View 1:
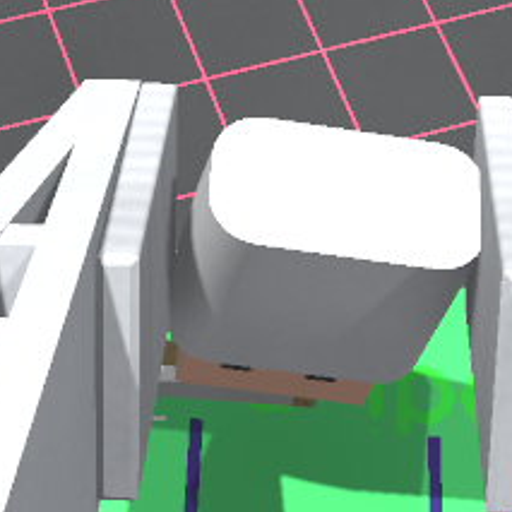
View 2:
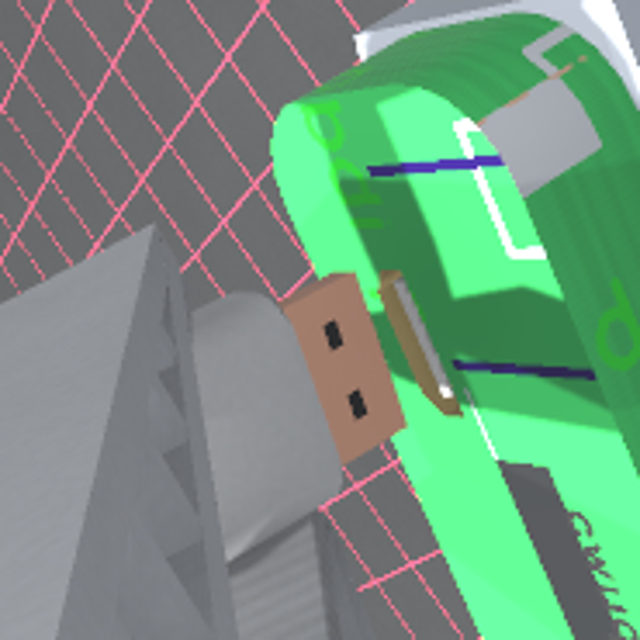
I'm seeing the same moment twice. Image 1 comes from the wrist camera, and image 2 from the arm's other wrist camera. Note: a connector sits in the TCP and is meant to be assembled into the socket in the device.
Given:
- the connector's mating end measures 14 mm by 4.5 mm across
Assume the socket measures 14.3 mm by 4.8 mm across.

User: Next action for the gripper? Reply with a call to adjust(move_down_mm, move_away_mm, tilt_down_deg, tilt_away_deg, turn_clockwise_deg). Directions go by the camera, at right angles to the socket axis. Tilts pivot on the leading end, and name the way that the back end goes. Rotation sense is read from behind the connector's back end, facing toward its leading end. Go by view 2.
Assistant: adjust(2.1, 3.4, 4, 6, -1)
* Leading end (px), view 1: [270, 366]
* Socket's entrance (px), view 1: [223, 372]
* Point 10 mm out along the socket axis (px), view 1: [233, 307]
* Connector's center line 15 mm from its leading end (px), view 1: [310, 278]
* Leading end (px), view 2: [366, 348]
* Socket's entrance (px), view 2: [416, 344]
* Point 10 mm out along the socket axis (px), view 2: [329, 403]
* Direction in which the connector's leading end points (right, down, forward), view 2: [0.78, -0.41, 0.46]
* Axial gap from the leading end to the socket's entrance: 6.0 mm
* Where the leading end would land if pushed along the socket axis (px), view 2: [419, 313]
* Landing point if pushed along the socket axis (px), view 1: [263, 404]

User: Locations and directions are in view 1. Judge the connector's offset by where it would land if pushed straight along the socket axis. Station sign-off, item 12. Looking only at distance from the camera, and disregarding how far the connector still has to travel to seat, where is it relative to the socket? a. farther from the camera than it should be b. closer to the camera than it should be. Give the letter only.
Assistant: b

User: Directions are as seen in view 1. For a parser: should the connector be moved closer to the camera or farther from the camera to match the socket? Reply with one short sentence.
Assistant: It should be moved farther from the camera.
